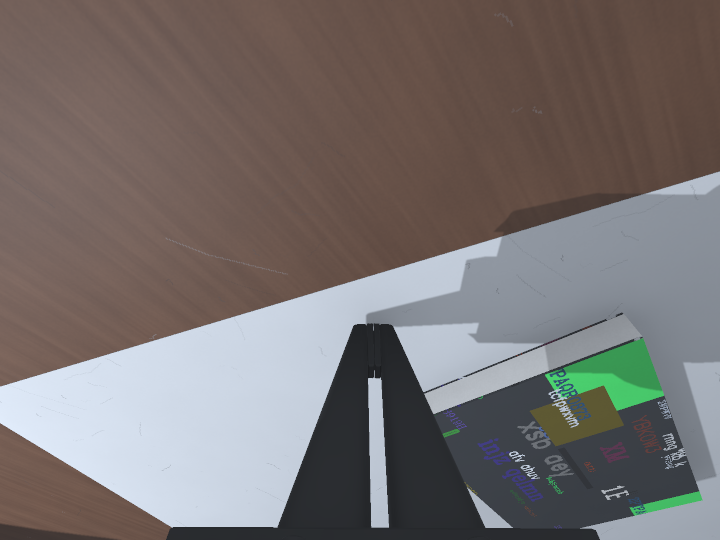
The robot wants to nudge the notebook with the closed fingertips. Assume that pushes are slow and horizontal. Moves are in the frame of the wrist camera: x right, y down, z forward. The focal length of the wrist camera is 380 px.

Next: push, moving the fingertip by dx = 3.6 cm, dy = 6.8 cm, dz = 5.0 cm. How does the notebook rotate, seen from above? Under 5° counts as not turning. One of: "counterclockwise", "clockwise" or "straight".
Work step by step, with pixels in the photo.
The push goes from [372, 329] to [441, 451].
In the photo, it goes mostly down.
The center of mass is at [562, 455]. Projected to the push's height, it's at [560, 450].
The push's line passes left of the center of mass.
Pushing down, left of the center of mass, turns it counterclockwise.
Answer: counterclockwise
